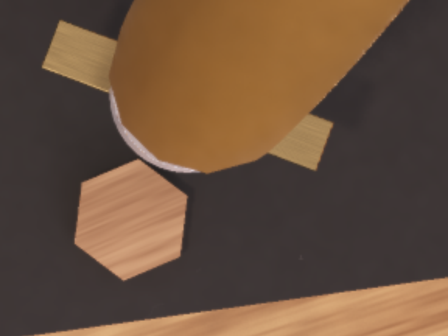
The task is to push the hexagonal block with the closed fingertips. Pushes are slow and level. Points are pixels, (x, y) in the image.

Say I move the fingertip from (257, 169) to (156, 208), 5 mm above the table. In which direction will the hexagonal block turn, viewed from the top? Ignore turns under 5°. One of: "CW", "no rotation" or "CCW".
no rotation
